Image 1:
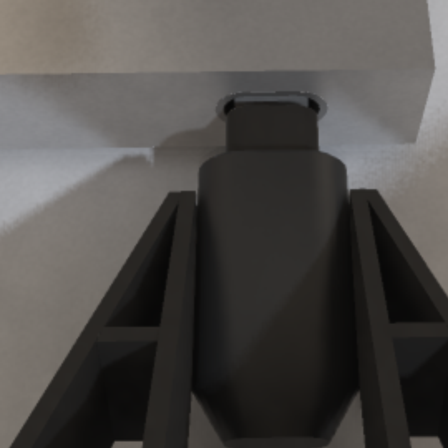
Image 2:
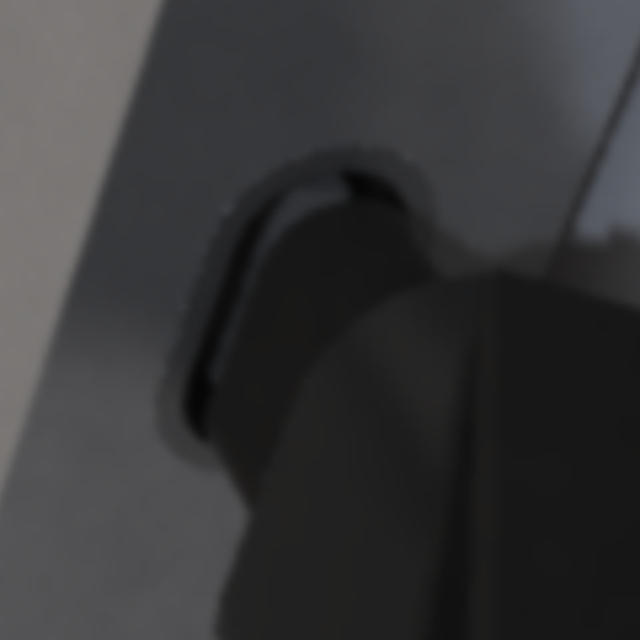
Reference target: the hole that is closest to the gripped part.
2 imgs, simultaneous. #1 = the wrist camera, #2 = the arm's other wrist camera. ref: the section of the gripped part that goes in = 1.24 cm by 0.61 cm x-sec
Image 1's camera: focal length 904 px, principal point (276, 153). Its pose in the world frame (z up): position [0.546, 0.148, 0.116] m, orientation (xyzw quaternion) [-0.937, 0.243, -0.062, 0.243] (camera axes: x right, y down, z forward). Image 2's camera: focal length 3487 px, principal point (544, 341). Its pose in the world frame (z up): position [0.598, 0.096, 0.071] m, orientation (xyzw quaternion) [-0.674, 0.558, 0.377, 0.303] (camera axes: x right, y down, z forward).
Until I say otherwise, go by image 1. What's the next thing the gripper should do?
It's lined up and straight, so guide it straight in.
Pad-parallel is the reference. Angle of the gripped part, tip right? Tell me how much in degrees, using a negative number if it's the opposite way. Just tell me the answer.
0
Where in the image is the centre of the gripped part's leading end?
(271, 116)
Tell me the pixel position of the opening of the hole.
(271, 109)
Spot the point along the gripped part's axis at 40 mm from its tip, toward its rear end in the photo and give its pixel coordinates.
(276, 416)
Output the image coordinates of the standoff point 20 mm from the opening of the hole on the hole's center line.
(273, 245)
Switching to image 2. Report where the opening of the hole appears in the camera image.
(294, 313)
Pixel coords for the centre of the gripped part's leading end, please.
(306, 331)
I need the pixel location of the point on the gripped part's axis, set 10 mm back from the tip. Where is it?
(416, 516)
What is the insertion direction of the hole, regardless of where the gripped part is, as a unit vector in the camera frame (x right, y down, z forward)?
[-0.42, -0.63, 0.65]
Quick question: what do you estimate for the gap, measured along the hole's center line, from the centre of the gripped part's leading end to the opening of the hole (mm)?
1.0 mm
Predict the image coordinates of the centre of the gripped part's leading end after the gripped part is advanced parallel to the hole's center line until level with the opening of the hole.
(295, 312)
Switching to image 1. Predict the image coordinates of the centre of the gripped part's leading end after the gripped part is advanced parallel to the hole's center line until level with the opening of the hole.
(271, 109)
